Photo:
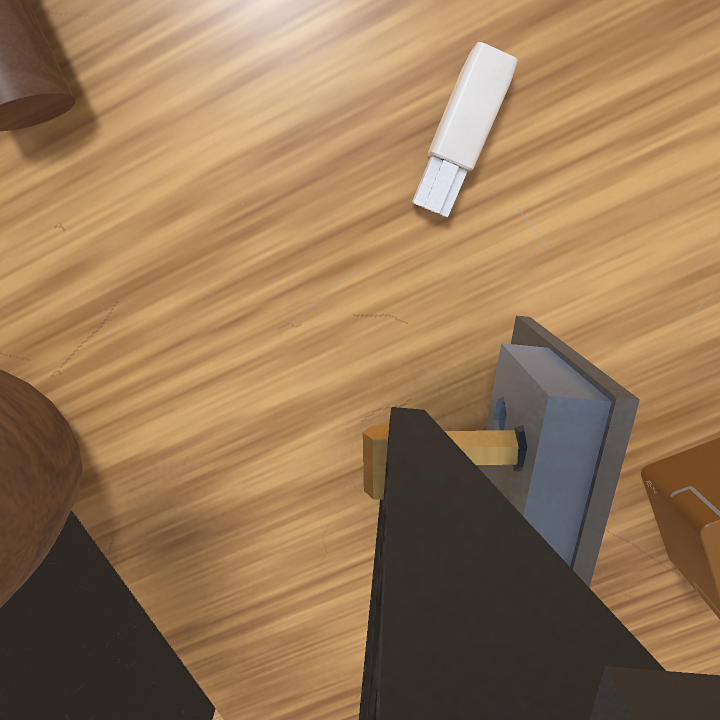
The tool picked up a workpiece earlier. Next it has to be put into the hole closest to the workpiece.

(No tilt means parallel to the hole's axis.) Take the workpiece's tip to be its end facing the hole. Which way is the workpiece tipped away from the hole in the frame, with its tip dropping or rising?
rising
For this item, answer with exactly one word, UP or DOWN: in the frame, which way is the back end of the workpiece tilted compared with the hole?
DOWN
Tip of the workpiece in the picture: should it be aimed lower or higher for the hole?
lower
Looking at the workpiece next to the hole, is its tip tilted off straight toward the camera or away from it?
Its tip is tilted off toward the camera.
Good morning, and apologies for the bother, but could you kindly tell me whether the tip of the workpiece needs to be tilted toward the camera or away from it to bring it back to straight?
Away
